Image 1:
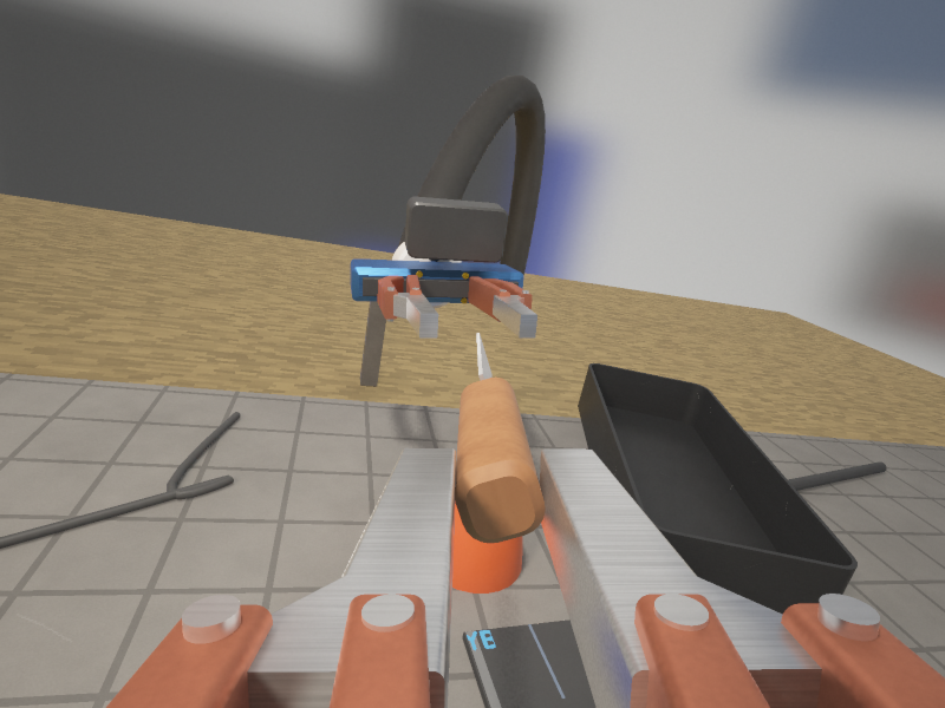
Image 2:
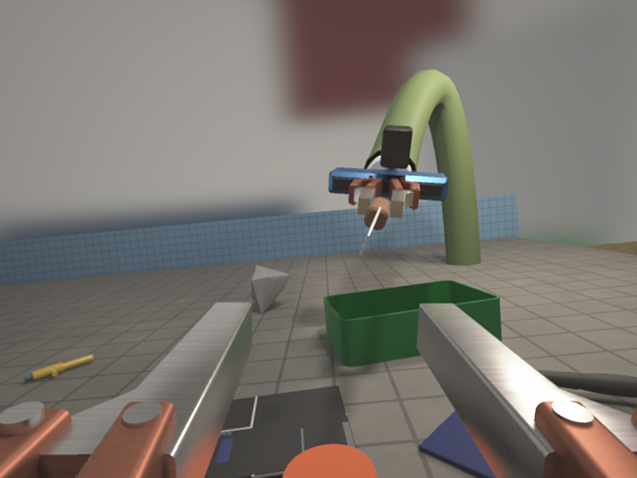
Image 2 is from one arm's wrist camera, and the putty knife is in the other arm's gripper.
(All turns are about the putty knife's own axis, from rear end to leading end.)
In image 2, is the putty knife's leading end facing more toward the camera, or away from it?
toward

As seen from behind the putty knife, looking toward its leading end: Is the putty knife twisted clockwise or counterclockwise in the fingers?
counterclockwise

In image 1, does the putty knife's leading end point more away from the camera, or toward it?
away

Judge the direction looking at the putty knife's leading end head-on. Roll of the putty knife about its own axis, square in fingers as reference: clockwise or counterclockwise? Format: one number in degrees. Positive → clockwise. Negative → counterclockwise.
17
